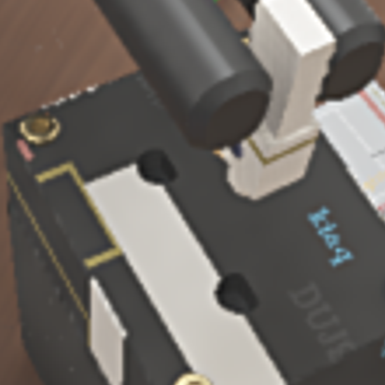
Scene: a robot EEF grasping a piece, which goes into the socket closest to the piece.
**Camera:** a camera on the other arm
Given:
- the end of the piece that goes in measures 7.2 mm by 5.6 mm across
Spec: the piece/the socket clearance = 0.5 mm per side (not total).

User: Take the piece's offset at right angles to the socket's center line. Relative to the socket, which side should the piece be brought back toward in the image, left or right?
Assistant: Right
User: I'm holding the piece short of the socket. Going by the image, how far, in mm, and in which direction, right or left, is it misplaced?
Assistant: 1 mm, left
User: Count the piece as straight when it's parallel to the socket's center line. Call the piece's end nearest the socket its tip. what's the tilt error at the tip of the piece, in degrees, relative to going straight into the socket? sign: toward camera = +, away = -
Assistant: -5°
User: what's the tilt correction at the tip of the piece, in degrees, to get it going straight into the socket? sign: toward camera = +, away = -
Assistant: +5°
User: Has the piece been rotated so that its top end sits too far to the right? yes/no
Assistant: yes
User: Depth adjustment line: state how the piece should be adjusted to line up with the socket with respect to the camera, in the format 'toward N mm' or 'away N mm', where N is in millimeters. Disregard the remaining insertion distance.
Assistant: toward 5 mm
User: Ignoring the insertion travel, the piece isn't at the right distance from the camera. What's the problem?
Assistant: It's too far from the camera.
